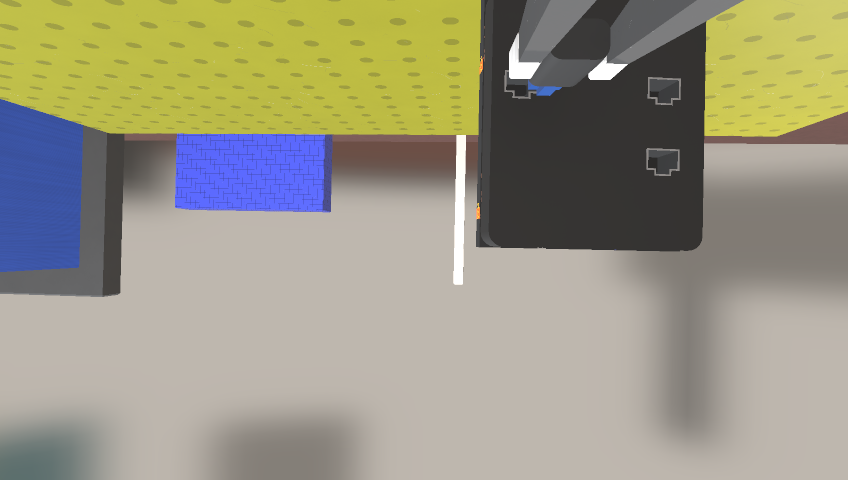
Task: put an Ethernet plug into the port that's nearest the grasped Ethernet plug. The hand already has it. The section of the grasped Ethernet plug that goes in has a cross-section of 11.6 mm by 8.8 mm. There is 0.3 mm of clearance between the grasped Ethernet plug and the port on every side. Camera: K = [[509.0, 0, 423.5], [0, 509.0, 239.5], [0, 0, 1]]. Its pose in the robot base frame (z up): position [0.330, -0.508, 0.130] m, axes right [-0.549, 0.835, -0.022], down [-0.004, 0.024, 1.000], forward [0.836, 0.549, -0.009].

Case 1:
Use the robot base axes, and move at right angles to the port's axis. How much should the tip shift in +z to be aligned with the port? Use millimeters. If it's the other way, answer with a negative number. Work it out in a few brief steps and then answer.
Move right ≈ -6.1 mm, along [-0.48, 0.88, -0.02]
Move down in the image ≈ -2.0 mm, along [-0.01, 0.02, 1.00]
z: -6.1 × -0.02 + -2.0 × 1.0 = -1.9 mm
So: -1.9
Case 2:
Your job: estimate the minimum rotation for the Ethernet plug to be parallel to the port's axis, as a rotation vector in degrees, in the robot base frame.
[2, -3, -5]
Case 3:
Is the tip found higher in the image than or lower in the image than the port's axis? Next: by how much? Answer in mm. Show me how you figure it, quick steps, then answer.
Tip at (543, 80), port at (521, 81)
Gap along the axis ≈ 7.8 mm
Pushed straight in, it lands at (537, 87)
Its miss has a component of 5.1 px down in the image
Scale that way ≈ 2.58 px/mm
Offset = 5.1 / 2.58 = 2.0 mm
So: lower, 2.0 mm
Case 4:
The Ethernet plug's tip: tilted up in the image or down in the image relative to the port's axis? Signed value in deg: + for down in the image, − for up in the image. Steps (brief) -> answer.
Tip at (543, 80)
30 mm back along its center line: (565, 55)
If it were straight, that would be at (573, 50)
The difference has a component of 5.1 px down in the image
At about 3.18 px/mm, that's 5.1 / 3.18 = 1.6 mm
Its rear end leans asin(1.6 / 30) = 3° that way, so its tip points up in the image
So: -3
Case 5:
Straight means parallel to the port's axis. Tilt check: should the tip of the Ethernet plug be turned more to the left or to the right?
left
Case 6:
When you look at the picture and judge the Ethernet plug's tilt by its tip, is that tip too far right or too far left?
The tip is too far right.
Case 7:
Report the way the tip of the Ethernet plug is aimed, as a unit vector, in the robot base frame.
[0.83, 0.55, -0.06]
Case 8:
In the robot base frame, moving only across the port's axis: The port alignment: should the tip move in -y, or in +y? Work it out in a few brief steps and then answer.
Move right ≈ -6.1 mm, along [-0.48, 0.88, -0.02]
Move down in the image ≈ -2.0 mm, along [-0.01, 0.02, 1.00]
y: -6.1 × 0.88 + -2.0 × 0.02 = -5.4 mm
So: -y
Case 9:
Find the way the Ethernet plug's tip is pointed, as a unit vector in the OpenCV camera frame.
[0.00, -0.05, 1.00]
